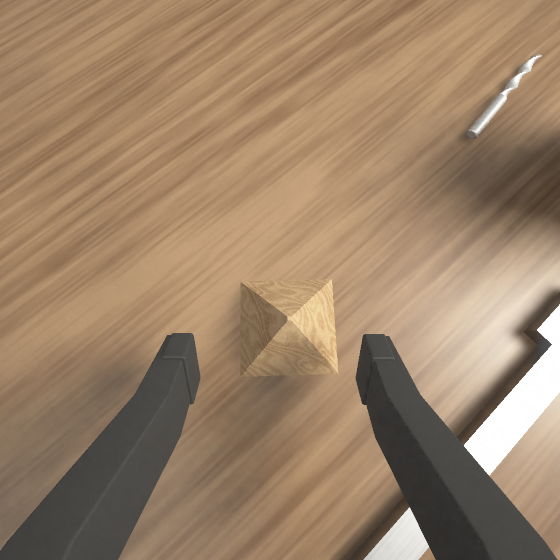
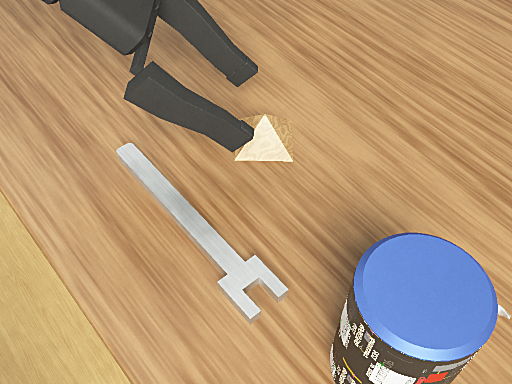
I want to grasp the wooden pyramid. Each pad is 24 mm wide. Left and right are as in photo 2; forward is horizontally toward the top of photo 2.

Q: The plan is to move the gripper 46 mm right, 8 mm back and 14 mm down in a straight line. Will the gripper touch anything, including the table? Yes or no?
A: No
